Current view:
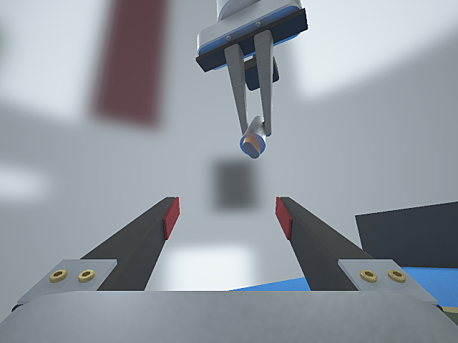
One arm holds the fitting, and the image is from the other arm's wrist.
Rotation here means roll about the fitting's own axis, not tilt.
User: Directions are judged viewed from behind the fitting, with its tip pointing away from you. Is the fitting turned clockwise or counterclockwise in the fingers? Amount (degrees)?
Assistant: 17 deg clockwise
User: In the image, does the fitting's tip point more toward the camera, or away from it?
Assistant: toward
